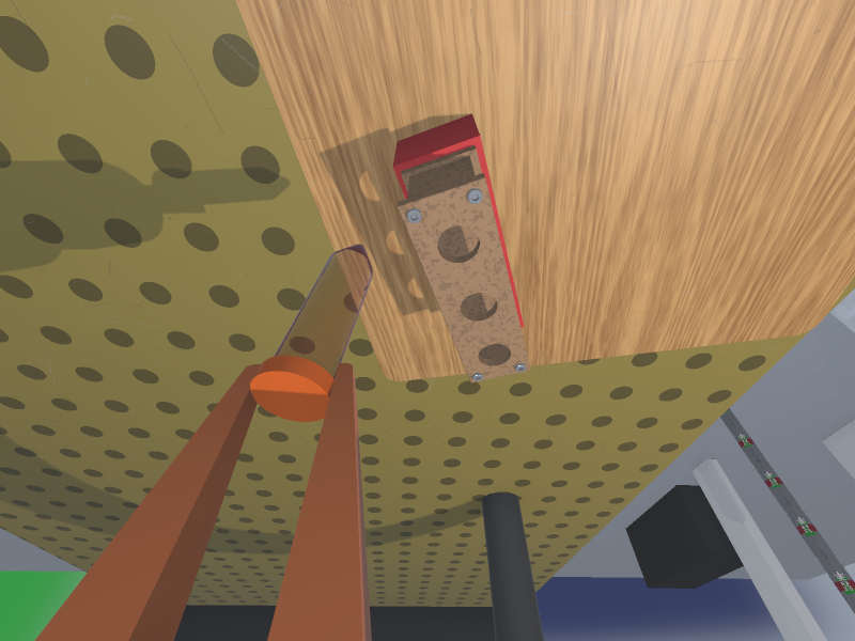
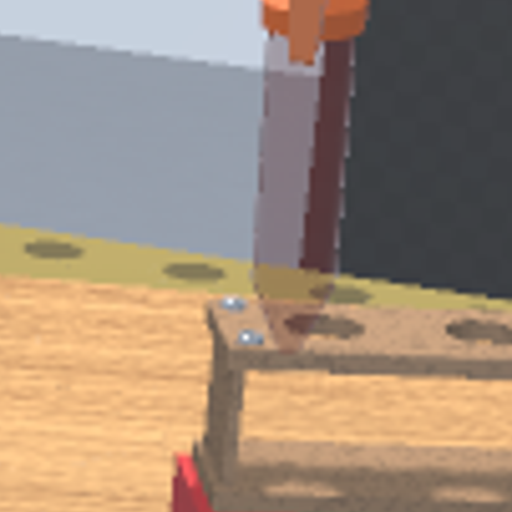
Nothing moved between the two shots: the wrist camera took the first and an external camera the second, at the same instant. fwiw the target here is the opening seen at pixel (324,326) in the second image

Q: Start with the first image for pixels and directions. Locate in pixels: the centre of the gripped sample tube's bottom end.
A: x=359, y=248

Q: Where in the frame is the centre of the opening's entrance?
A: x=458, y=245

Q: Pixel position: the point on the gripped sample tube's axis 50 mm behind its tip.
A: x=323, y=328

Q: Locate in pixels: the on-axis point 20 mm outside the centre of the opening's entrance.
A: x=462, y=271

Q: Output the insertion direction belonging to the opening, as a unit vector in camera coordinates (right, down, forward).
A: [-0.01, -0.67, 0.74]

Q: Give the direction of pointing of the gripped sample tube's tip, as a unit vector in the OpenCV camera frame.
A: [0.10, -0.65, 0.75]

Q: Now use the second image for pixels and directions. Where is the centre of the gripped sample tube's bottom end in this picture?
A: x=288, y=351

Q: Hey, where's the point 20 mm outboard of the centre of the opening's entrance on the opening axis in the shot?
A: x=334, y=242

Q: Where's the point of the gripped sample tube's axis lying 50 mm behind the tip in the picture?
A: x=304, y=129

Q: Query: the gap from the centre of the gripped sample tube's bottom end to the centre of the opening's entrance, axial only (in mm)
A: 6.4 mm

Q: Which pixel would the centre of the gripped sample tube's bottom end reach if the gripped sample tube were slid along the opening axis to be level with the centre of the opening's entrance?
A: x=285, y=379

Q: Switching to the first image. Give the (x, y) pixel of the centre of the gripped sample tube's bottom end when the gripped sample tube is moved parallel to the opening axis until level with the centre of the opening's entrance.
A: x=361, y=240

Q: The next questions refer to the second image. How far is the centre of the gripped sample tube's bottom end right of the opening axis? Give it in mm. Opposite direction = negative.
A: -7.3

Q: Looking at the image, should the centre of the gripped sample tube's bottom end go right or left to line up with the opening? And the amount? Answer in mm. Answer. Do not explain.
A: Right, 7.3 mm

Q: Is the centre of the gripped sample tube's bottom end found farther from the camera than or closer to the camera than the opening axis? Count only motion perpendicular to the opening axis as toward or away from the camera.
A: Closer

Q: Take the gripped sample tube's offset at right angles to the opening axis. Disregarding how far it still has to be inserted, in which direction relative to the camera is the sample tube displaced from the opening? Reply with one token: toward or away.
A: toward

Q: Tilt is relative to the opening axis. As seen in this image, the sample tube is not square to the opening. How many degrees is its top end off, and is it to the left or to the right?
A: 2 degrees, to the left

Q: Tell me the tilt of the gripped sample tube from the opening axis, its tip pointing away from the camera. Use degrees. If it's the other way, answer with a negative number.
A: 6

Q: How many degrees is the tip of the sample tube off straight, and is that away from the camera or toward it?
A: 6°, away from the camera
